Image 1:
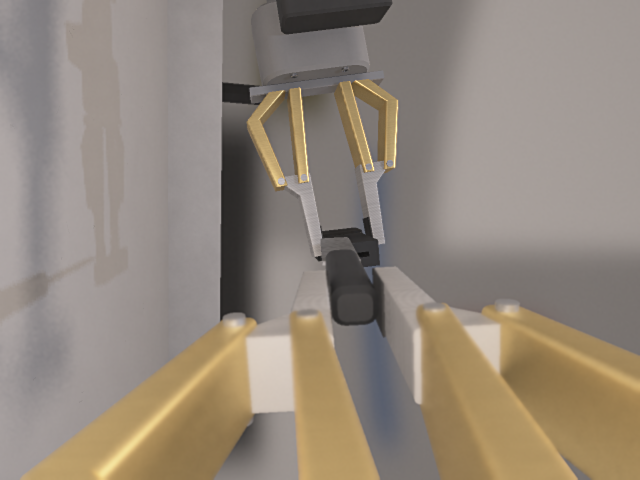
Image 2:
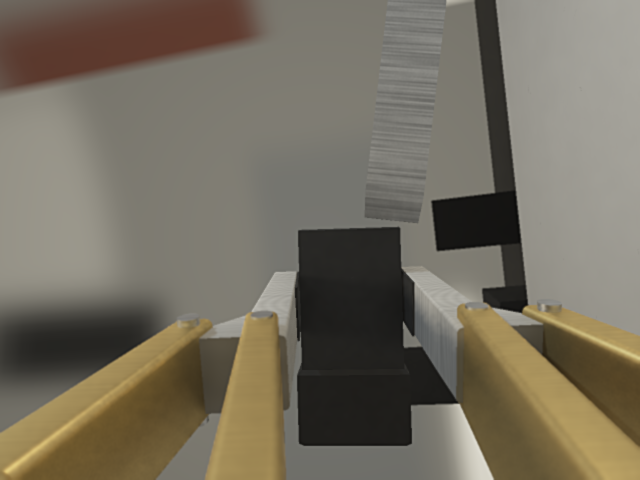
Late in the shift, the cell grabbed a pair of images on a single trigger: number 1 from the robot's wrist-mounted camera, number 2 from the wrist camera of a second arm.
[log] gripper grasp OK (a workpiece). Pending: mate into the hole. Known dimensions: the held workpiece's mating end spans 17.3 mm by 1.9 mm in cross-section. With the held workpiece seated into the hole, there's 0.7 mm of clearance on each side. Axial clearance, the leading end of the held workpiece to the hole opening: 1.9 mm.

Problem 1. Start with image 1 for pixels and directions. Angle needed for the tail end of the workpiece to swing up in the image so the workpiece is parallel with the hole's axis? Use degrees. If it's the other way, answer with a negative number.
2

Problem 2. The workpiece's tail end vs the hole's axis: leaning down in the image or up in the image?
Down

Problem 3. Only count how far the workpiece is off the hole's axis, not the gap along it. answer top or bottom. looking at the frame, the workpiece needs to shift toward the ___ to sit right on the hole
bottom

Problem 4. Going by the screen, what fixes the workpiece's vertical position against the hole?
Bring it lower

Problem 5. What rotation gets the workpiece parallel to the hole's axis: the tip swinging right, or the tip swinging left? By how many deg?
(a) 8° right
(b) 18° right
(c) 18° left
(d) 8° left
d

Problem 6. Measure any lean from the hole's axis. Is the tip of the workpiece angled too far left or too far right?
Too far right
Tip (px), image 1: [334, 238]
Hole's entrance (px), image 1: [355, 255]
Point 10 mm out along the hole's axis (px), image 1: [358, 258]
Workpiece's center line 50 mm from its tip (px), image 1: [338, 253]
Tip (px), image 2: [391, 220]
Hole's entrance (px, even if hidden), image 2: [348, 228]
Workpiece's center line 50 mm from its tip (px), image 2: [410, 55]
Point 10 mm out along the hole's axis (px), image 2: [347, 198]
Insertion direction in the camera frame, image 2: [0.03, 1.00, 0.00]
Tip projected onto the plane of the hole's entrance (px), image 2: [391, 226]
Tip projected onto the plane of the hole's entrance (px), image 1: [333, 238]

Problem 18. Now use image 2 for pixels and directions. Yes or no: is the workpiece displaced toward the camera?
Yes

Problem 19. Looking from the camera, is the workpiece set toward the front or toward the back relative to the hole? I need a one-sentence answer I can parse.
It is set toward the front.
